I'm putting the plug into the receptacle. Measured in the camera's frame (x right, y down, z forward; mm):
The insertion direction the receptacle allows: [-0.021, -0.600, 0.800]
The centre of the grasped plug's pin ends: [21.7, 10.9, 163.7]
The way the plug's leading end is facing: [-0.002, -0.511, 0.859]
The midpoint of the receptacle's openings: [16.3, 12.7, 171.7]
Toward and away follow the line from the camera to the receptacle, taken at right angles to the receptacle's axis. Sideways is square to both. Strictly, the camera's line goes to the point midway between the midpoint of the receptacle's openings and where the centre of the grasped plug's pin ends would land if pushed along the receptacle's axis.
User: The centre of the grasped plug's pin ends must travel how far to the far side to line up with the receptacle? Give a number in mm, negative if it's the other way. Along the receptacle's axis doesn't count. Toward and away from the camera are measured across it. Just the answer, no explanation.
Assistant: 5.1
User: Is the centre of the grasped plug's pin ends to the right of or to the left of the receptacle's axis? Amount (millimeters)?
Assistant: Right, 6.4 mm
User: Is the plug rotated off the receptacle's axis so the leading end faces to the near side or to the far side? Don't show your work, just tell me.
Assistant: Far side
